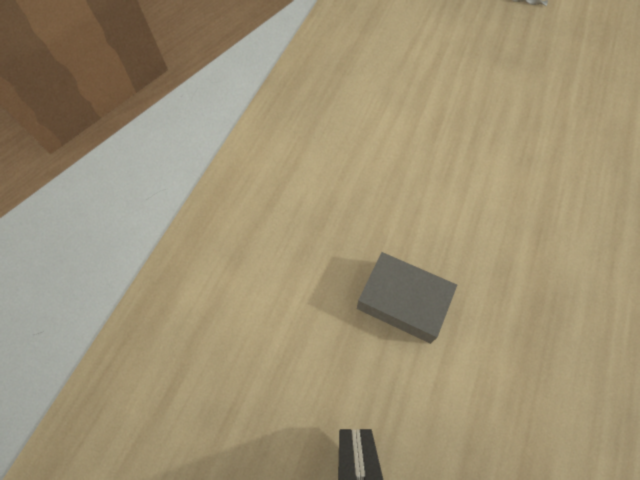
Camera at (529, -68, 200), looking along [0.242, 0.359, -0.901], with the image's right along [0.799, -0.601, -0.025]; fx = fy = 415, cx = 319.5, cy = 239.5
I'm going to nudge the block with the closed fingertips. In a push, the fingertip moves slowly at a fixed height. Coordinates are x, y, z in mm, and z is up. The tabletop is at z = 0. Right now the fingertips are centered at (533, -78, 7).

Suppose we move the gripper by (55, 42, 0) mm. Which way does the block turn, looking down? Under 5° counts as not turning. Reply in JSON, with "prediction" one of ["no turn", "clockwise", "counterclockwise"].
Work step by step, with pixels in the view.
The push goes from (355, 453) to (389, 299).
In the view, it goes mostly up.
The center of mass is at (405, 297).
The push's line passes left of the center of mass.
Pushing up, left of the center of mass, turns it clockwise.
Answer: {"prediction": "clockwise"}
